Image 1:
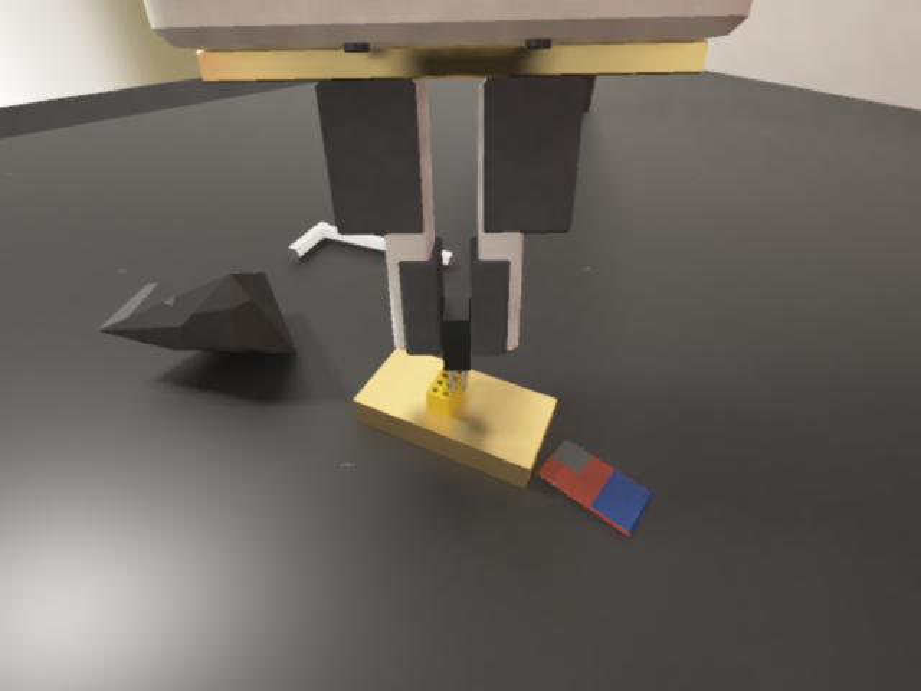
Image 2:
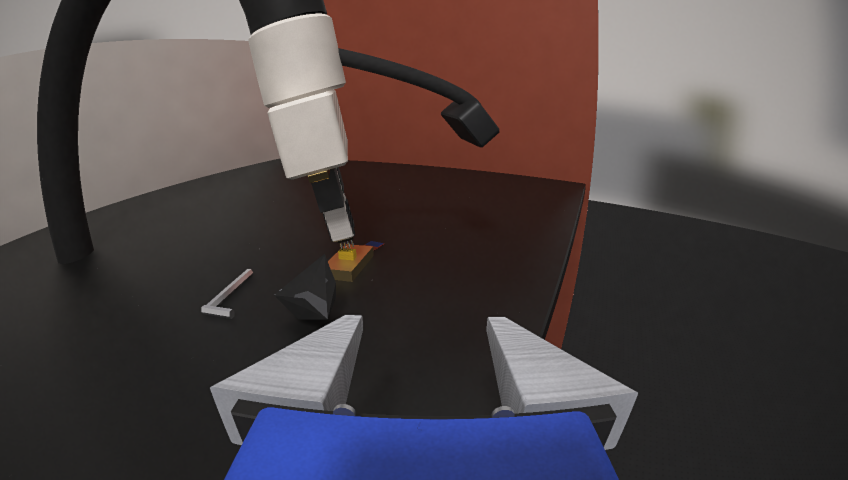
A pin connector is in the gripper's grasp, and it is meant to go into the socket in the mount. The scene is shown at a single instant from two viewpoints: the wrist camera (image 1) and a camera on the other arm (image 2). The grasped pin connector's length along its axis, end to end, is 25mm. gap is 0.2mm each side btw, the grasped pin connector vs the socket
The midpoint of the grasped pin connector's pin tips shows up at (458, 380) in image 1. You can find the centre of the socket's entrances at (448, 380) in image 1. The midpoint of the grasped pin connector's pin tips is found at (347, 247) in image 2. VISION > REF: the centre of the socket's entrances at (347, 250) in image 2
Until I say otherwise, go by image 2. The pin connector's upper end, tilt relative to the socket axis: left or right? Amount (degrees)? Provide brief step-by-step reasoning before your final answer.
Tip at (347, 247)
10 mm back along its center line: (344, 238)
If it were straight, that would be at (347, 237)
The difference has a component of 2.2 px left
At about 1.07 px/mm, that's 2.2 / 1.07 = 2.1 mm
Its upper end leans asin(2.1 / 10) = 12° that way, so its tip points right
Answer: left, 12 degrees
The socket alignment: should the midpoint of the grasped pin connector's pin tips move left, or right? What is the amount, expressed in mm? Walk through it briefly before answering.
Tip at (347, 247), socket at (347, 250)
Gap along the axis ≈ 1.5 mm
Pushed straight in, it lands at (347, 248)
Its miss has a component of 1.1 px right
Scale that way ≈ 1.06 px/mm
Offset = 1.1 / 1.06 = 1.0 mm
Answer: left, 1.0 mm
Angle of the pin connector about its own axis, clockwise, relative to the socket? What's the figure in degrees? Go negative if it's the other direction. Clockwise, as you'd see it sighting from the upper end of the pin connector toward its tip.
-23
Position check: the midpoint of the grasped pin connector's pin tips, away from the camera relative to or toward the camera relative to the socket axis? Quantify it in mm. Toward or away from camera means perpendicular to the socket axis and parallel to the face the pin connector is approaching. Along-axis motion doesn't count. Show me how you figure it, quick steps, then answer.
Image 2: tip at (347, 247), socket at (347, 250)
Image 1: tip at (458, 380), socket at (448, 380)
Let g be the gap along the axis, d the offset away from image 2's camera, and s the offset to the right in image 2
s ≈ 1.0 mm
In image 2 it looks 2.5 mm out along the axis: 0.93 g + 0.37 d = 2.5
In image 1 it looks 3.1 mm across the axis (right is positive): 1.0 d + 0.02 s = 3.1
Solving: g = 1.5 mm, d = 3.1 mm
Answer: away, 3.1 mm
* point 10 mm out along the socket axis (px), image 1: (449, 357)
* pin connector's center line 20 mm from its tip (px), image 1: (456, 323)
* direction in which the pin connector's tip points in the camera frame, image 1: [0.02, 0.87, 0.50]
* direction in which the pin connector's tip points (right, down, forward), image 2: [0.18, 0.87, 0.45]
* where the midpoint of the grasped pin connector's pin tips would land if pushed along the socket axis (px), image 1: (457, 383)
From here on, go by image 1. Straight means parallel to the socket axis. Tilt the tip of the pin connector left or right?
Left
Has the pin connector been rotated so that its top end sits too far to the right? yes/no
no
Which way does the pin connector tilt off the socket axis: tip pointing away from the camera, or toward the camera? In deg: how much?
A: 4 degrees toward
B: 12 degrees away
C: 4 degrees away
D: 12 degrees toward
D
